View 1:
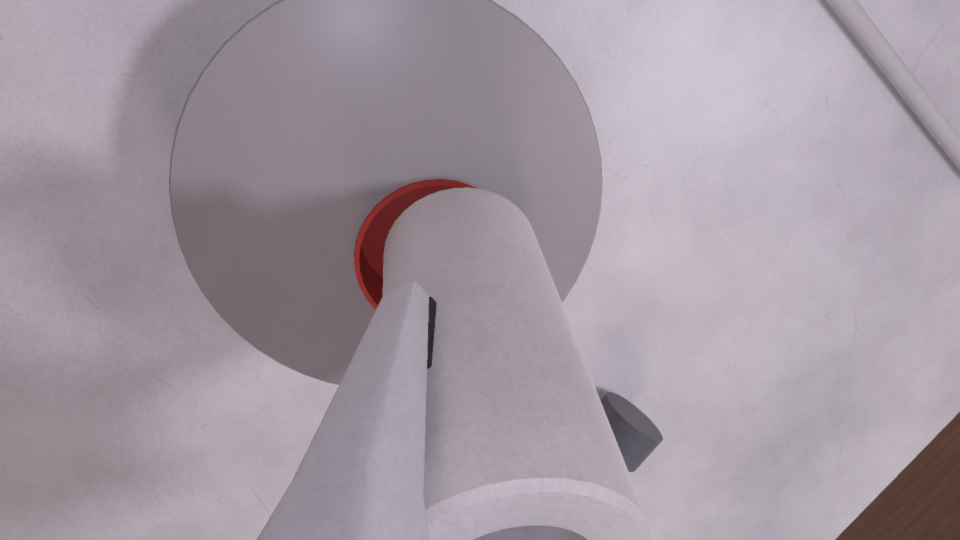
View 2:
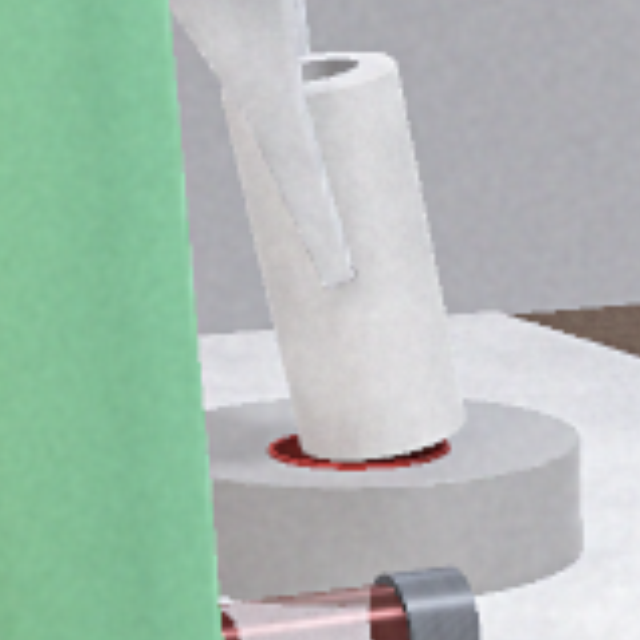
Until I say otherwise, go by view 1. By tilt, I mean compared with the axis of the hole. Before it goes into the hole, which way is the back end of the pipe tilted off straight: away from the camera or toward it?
The back end is tilted 8.3° away from the camera.

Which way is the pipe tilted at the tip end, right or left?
Right

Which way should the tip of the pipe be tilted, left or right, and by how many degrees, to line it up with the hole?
Left, 6.8 degrees

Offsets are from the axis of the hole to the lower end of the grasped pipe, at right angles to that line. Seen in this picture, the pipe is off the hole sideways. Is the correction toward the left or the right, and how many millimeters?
Toward the left, 6 mm

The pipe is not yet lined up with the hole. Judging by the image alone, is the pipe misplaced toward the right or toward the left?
Toward the right
